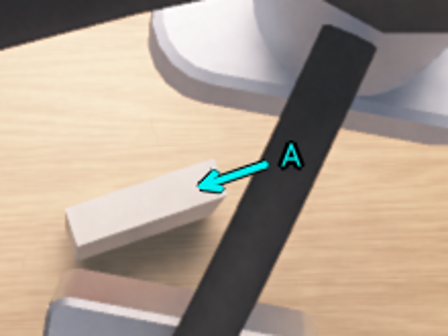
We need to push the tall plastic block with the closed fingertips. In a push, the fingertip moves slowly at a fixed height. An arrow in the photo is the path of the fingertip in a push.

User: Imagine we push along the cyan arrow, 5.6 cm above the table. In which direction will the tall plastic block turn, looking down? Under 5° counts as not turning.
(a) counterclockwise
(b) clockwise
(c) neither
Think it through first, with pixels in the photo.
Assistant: The push goes from (265, 164) to (202, 186).
In the photo, it goes mostly left.
The center of mass is at (141, 212). Projected to the push's height, it's at (144, 205).
The push's line passes through the center of mass.
Pushing left, through the center of mass, slides it with almost no turn.
Answer: c
